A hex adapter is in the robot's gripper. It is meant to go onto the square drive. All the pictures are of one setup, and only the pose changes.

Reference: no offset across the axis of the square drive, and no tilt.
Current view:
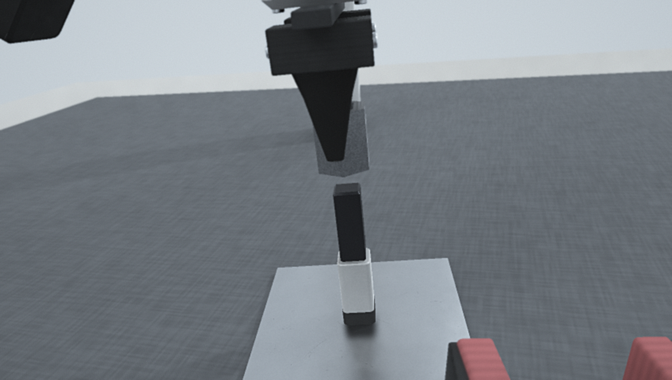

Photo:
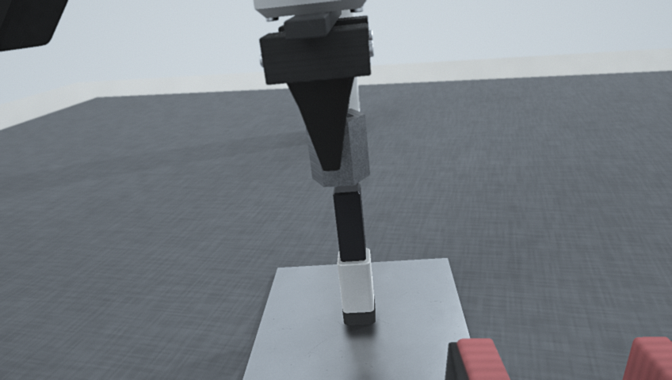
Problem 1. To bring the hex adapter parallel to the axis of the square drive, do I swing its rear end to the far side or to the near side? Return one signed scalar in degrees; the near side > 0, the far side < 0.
0

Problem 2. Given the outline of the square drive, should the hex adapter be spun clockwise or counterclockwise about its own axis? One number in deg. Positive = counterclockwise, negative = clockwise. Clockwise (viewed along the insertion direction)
-28

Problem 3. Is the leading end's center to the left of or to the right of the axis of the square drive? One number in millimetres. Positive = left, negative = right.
2

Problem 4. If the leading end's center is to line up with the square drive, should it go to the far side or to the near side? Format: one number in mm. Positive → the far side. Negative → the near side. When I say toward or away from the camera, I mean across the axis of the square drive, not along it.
6

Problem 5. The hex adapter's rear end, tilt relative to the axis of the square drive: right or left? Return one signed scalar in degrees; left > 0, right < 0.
0
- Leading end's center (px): (341, 177)
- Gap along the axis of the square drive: 8 mm

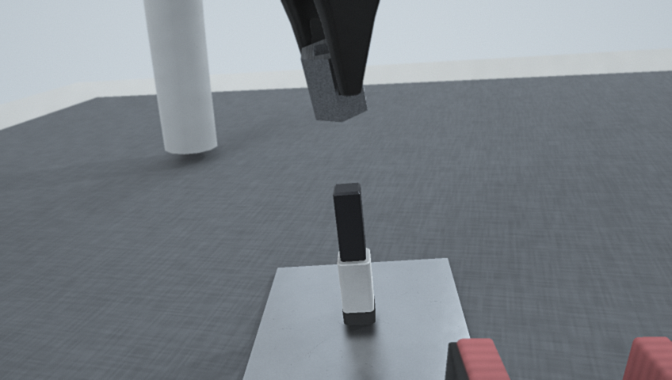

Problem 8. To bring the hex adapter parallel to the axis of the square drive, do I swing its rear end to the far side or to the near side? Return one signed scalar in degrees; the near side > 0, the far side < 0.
-12

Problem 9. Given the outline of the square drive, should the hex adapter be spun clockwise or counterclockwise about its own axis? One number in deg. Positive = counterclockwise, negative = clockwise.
-2

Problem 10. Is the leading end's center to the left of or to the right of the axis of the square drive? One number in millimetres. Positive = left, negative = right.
-1

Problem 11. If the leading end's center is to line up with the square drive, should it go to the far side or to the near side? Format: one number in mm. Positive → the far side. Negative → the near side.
-2

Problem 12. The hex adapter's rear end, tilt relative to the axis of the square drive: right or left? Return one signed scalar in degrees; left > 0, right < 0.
6
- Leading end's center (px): (341, 108)
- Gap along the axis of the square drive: 37 mm

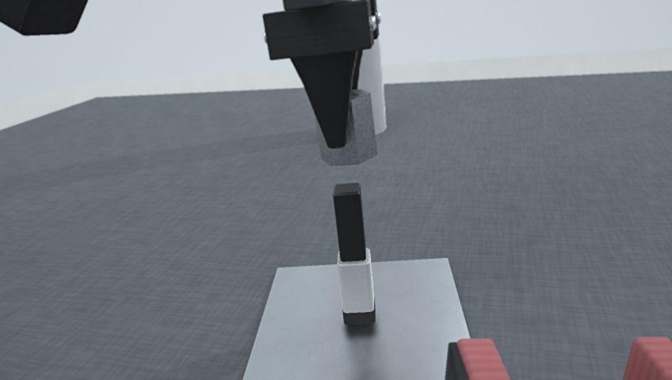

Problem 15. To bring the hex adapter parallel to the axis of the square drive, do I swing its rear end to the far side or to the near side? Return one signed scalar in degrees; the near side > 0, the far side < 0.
1

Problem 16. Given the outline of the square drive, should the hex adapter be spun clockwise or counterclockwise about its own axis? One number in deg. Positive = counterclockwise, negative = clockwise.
-22

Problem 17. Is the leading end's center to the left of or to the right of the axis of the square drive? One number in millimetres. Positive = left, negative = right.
-3

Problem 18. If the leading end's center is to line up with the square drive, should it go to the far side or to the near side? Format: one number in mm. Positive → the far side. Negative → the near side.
0

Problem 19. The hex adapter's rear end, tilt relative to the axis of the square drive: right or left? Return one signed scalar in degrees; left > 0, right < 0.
2
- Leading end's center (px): (349, 156)
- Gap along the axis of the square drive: 15 mm

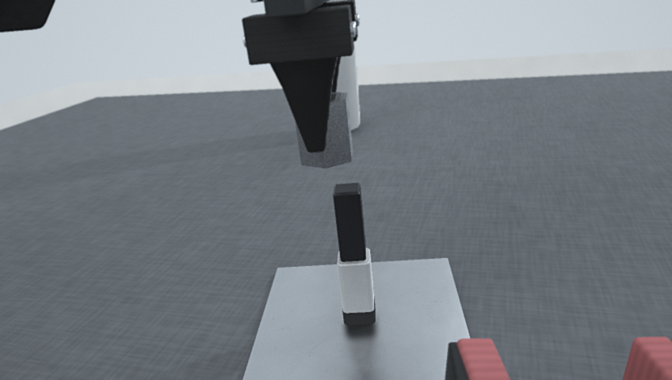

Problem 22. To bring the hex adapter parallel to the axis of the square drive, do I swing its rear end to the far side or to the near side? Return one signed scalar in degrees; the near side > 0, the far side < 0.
0

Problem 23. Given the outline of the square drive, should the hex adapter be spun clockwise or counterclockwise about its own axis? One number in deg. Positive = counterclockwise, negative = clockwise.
1

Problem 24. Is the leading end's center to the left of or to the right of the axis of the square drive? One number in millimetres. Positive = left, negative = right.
7

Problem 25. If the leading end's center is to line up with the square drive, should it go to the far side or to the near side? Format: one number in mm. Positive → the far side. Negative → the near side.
-1

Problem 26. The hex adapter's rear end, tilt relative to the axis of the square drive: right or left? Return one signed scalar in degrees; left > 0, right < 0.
0
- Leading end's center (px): (327, 158)
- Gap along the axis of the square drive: 15 mm

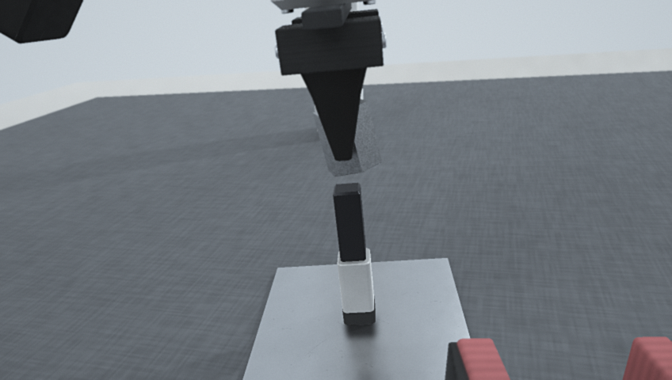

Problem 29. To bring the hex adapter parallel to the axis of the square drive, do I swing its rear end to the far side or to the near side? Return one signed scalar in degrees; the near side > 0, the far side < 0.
5

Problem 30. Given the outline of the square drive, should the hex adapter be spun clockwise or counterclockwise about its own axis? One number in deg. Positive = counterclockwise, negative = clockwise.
-17

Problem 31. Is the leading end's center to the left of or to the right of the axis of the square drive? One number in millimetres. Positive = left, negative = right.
-5

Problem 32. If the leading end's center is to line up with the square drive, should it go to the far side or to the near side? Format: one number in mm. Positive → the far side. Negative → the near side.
1

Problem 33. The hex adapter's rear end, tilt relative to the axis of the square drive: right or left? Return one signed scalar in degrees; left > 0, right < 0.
9
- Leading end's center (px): (354, 166)
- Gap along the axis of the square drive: 10 mm

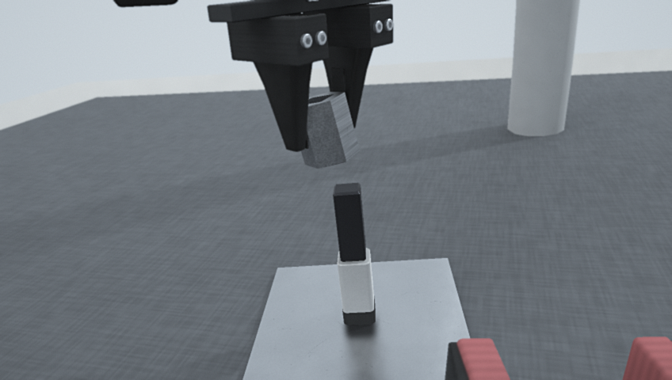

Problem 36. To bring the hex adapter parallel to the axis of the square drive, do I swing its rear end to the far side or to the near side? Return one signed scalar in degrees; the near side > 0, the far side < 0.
2

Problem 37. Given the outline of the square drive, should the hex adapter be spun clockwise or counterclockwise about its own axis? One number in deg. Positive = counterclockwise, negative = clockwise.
26

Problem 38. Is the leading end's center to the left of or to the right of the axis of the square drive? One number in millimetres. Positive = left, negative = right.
5

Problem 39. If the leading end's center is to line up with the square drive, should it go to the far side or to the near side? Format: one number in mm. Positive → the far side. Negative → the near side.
-4

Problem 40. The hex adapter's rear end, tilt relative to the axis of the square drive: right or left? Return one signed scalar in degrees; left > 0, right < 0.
9
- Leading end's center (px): (332, 158)
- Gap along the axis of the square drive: 14 mm
